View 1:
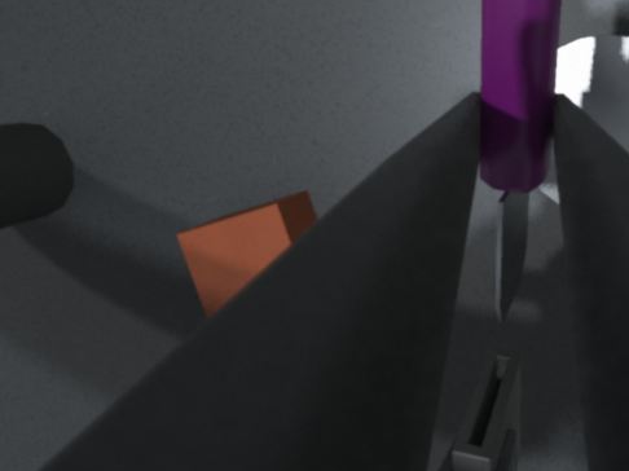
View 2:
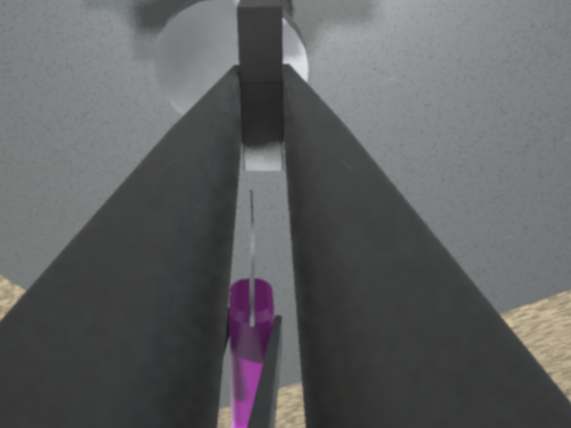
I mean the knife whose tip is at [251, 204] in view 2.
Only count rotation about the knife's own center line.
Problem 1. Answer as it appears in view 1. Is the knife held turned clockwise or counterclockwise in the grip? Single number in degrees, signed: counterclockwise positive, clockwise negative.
-14.3
